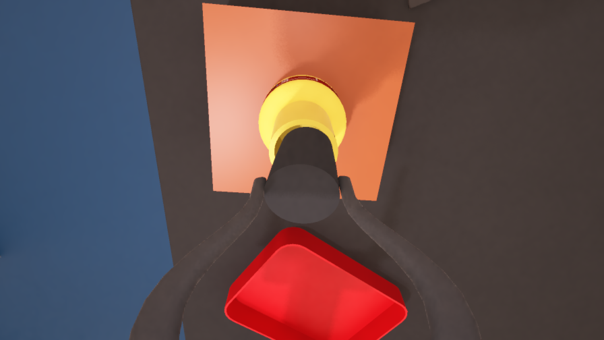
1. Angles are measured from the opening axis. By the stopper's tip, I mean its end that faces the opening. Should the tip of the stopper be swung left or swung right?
It should be swung left.

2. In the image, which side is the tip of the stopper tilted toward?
Right

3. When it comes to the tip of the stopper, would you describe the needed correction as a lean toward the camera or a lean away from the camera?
Away

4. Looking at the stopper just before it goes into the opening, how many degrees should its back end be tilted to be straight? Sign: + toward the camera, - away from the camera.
+8°

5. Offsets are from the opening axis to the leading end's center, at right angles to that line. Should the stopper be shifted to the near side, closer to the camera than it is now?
No

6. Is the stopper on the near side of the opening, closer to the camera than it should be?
Yes

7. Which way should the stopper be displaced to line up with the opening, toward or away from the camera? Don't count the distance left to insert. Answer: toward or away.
away

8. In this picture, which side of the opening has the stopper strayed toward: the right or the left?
It has strayed toward the right.

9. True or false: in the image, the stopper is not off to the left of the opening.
True

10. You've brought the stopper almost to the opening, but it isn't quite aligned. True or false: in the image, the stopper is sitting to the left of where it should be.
False
